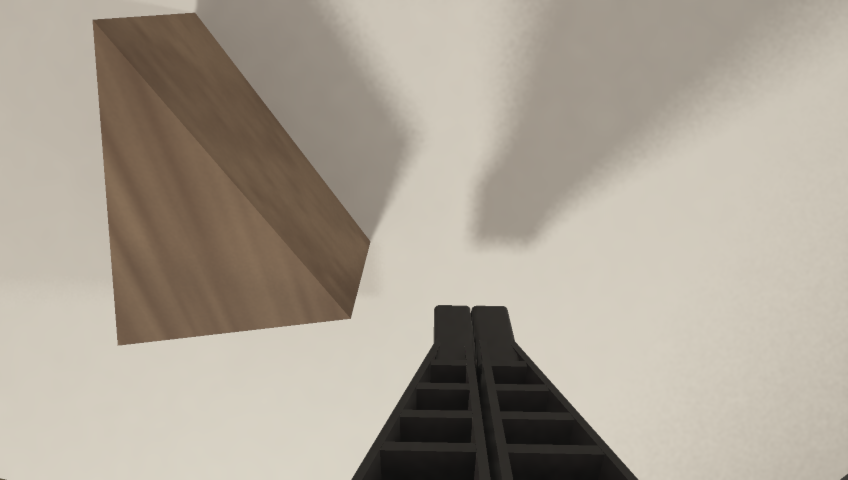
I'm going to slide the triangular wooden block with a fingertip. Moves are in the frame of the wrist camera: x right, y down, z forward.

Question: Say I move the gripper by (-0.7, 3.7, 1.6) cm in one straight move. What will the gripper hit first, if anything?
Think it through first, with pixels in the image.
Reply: Path of the gripper's tip: (469, 335) to (439, 452)
Height above the table: 2.6 cm to 2.8 cm
Nothing is in the way.
Answer: Nothing
